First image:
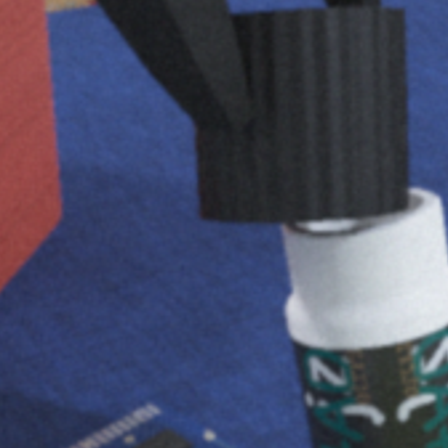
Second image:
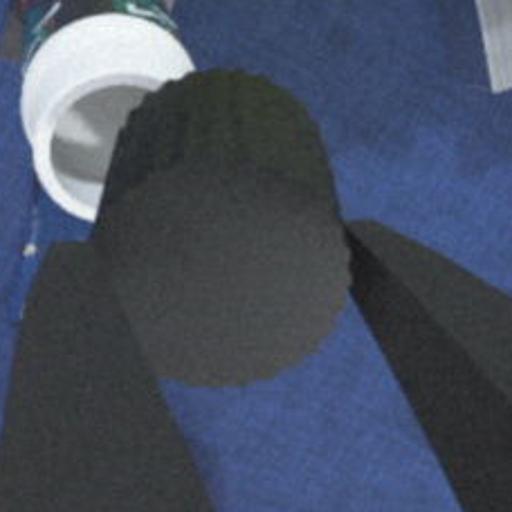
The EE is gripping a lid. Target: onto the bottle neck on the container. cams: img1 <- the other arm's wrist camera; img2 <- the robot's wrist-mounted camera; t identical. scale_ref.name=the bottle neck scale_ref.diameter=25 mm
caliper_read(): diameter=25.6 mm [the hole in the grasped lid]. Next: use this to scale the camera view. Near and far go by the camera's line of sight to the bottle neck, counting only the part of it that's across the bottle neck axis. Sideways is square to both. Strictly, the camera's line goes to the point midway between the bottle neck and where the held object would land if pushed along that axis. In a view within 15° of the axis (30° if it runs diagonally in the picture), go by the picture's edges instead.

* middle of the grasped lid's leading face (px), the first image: (304, 211)
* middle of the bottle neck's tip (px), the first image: (359, 210)
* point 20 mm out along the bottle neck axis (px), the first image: (338, 83)
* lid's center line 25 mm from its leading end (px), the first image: (297, 37)
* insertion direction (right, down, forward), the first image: [0.18, 0.92, 0.36]
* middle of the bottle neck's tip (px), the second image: (120, 151)
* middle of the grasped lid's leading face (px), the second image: (219, 172)
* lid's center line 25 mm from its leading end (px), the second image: (217, 268)
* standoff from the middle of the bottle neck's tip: 4 mm
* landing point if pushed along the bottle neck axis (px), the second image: (214, 158)
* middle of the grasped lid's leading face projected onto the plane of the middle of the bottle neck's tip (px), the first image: (309, 238)
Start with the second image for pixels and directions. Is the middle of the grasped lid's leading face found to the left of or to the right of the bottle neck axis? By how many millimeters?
right, 13 mm
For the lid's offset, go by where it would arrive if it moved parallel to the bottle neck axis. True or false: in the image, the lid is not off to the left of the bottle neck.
True
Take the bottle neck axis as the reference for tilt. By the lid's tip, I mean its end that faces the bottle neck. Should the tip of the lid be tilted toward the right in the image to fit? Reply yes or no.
no
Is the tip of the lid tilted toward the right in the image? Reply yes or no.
yes
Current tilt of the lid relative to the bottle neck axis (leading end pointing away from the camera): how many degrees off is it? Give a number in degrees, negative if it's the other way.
5.7
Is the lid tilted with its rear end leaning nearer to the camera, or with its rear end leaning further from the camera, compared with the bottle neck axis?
nearer
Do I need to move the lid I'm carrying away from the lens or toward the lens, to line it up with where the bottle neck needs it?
I need to move it toward the lens.
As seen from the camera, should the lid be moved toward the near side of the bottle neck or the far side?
near
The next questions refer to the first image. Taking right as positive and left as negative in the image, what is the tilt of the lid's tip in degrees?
-7.7°
